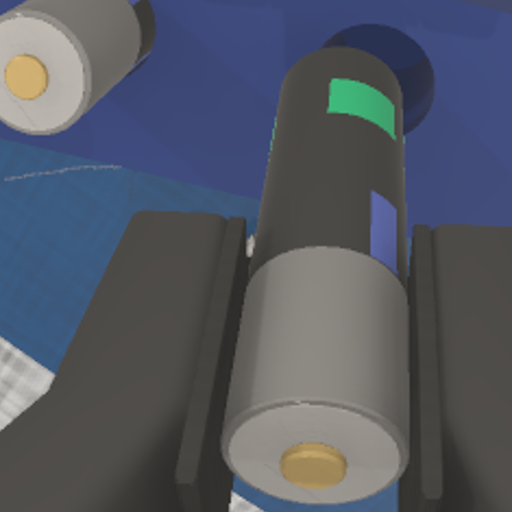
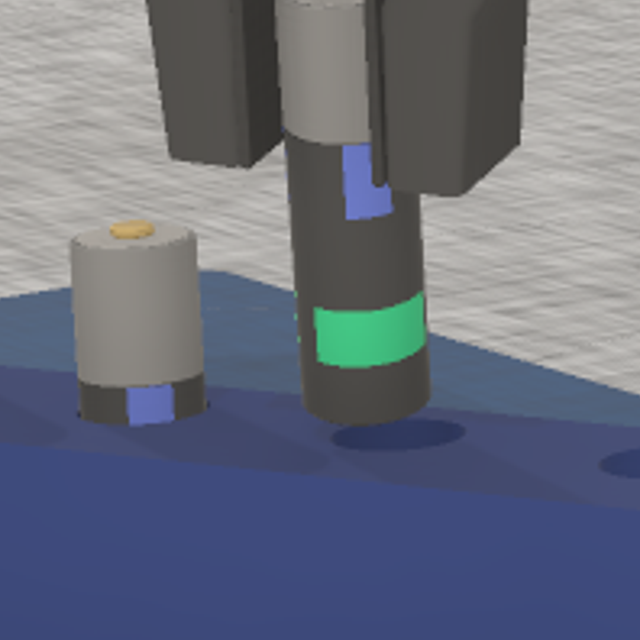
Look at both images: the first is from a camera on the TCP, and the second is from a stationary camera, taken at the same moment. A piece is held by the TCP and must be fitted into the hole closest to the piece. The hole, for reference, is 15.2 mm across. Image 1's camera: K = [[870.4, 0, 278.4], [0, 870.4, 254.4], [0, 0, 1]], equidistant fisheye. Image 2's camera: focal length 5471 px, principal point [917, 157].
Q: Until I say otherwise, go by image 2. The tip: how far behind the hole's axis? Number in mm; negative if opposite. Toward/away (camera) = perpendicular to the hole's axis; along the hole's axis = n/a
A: 1
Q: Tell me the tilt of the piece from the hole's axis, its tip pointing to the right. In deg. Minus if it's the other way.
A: 0
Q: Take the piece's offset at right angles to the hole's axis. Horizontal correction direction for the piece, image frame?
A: right
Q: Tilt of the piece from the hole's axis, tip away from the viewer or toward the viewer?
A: Away
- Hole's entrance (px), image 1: [372, 84]
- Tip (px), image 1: [341, 98]
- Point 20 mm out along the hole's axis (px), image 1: [353, 147]
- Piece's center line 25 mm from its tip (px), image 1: [331, 238]
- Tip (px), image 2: [367, 399]
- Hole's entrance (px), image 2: [398, 434]
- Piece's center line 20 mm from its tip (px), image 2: [356, 235]
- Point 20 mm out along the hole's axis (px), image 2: [388, 258]
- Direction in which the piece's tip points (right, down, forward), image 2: [0.02, 0.91, 0.40]
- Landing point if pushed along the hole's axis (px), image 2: [369, 434]
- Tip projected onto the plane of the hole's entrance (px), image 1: [345, 87]
